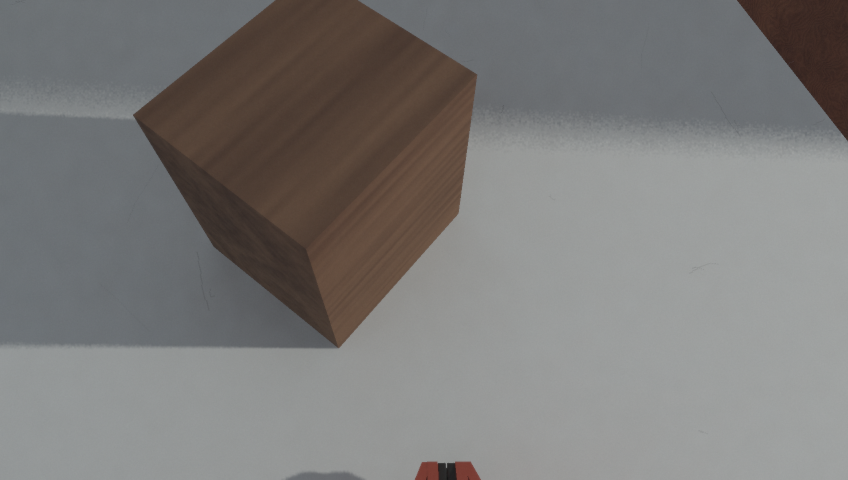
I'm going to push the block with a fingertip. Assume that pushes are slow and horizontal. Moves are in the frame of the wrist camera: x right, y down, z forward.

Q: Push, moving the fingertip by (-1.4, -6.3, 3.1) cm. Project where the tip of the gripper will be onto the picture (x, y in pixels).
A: (391, 198)

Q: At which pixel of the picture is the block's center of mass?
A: (326, 173)

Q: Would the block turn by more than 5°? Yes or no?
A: Yes
